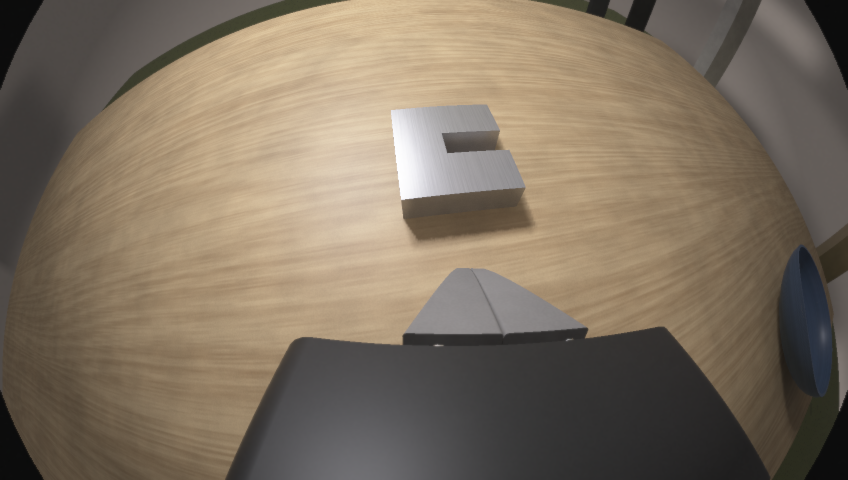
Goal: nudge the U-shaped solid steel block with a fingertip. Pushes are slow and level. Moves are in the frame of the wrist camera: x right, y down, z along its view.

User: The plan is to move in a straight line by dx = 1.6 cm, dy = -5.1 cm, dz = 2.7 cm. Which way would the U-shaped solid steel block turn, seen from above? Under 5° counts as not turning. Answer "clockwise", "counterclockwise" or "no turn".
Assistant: counterclockwise

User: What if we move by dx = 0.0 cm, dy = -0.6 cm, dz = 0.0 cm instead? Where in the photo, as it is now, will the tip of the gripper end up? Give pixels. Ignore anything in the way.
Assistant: (469, 265)
